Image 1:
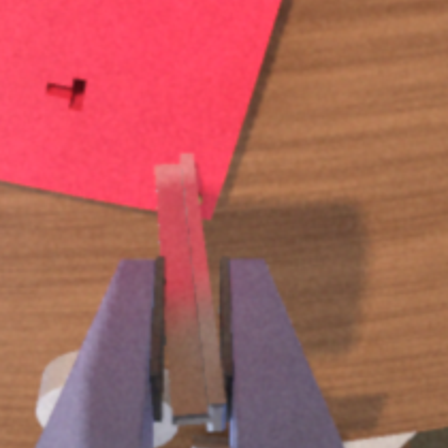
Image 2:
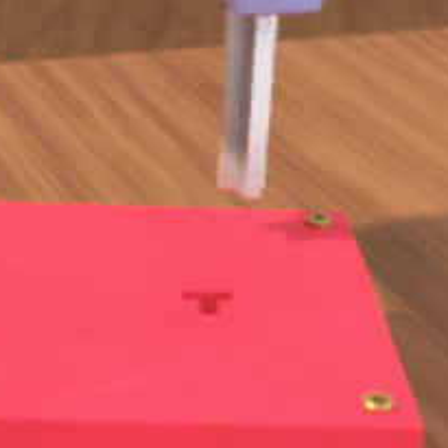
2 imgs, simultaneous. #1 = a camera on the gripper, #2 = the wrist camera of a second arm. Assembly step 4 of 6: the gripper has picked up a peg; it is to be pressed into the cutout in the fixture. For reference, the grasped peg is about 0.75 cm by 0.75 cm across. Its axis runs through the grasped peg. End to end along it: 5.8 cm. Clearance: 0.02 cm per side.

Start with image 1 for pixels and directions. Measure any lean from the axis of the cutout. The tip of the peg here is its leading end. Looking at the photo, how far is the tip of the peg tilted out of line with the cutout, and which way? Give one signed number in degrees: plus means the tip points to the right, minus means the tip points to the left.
-5°

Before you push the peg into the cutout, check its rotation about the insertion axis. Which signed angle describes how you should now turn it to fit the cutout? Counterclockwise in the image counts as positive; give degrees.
-13°

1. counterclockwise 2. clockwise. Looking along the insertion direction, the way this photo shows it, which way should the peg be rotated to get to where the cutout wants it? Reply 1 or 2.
2

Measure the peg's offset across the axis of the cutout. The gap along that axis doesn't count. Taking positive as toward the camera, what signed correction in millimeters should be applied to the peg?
+8.2 mm

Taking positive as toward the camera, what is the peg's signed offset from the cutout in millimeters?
-8.2 mm

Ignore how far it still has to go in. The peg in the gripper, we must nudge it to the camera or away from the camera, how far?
To the camera, 8.2 mm.

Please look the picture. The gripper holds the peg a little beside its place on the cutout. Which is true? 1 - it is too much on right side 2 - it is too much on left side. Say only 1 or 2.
1

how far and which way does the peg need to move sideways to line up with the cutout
23.6 mm left
